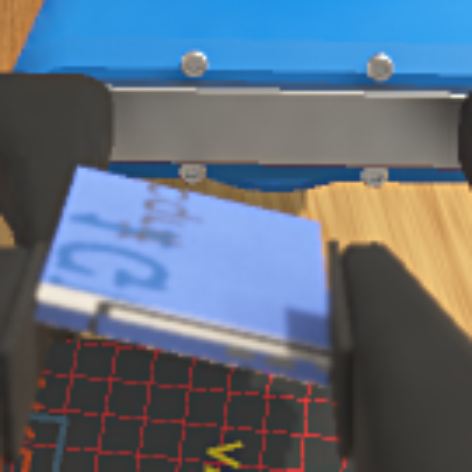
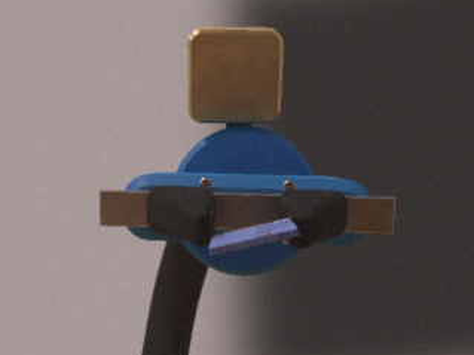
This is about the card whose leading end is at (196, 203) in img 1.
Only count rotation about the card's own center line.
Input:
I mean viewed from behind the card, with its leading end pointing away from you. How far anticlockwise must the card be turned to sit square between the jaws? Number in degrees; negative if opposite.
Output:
14.3
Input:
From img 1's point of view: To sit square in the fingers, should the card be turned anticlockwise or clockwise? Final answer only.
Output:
Anticlockwise
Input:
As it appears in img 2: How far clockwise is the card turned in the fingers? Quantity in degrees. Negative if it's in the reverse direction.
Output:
-14.3
